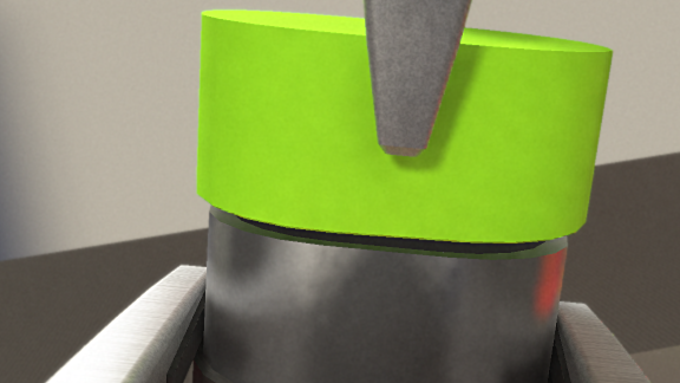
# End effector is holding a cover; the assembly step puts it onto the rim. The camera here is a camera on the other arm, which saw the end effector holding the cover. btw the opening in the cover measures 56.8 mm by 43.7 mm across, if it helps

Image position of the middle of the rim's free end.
[388, 216]

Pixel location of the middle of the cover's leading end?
[390, 196]

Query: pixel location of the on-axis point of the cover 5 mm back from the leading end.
[393, 164]

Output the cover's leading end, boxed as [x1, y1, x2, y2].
[196, 160, 585, 244]

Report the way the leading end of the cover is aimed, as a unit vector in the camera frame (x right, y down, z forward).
[-0.09, 0.95, 0.29]

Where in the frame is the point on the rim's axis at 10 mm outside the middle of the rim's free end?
[394, 154]

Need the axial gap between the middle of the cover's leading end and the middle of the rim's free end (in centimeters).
0.3 cm

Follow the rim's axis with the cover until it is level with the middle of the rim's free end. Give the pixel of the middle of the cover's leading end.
[388, 216]

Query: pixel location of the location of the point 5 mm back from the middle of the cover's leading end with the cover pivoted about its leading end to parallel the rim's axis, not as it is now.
[393, 164]

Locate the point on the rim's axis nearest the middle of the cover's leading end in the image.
[390, 196]

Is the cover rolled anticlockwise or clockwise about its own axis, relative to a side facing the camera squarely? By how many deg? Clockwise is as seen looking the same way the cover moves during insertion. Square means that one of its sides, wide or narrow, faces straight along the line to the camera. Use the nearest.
anticlockwise, 5°

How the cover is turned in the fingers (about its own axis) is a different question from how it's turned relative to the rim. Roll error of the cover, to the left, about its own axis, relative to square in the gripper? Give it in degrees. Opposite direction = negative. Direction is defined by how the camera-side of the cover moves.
-5

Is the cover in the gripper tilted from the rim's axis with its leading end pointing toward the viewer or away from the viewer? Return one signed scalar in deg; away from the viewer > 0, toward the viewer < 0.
2

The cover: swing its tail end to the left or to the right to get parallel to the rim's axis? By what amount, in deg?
0°

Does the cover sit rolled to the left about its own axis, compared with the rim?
no
